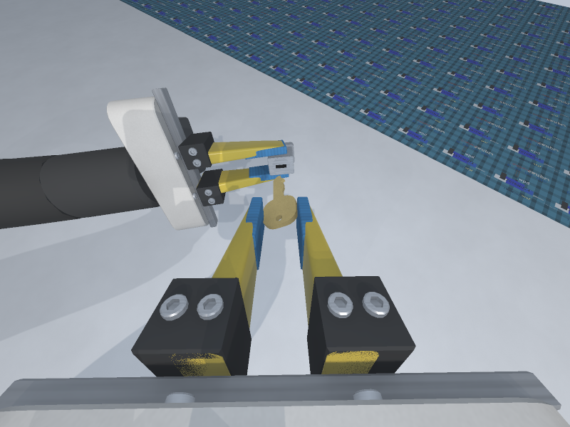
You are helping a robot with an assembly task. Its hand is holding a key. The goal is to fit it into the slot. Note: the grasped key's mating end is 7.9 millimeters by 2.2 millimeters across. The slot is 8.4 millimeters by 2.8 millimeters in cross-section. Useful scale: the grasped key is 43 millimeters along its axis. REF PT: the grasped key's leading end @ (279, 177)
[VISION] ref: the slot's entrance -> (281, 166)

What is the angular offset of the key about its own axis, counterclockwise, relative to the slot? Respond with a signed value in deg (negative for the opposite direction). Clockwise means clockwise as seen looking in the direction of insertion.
19
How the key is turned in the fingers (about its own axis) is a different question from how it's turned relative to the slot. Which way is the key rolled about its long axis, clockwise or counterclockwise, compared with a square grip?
counterclockwise
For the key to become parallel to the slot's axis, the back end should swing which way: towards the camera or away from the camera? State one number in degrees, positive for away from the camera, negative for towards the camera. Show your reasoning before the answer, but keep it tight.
If it were straight, the key would be seen about 26° from end-on
It's seen about 36° from end-on
Its back end leans 36 - 26 = 10° away from the camera, so its tip points towards the camera
Answer: -10
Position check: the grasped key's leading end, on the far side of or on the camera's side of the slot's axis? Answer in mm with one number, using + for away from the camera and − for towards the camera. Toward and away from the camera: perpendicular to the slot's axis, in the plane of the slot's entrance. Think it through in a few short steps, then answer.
Tip at (279, 177), slot at (281, 166)
Gap along the axis ≈ 20.7 mm
Pushed straight in, it lands at (279, 165)
Its miss has a component of 0.9 px towards the camera
Scale that way ≈ 1.22 px/mm
Offset = 0.9 / 1.22 = 0.7 mm
Answer: -0.7
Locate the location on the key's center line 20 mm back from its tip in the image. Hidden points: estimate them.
(279, 196)
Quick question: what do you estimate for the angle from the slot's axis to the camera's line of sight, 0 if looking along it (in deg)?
23
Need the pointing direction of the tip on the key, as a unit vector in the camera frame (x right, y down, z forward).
[-0.03, -0.73, 0.68]
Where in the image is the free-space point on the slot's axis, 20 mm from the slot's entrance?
(280, 177)
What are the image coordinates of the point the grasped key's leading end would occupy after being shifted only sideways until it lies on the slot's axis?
(280, 178)
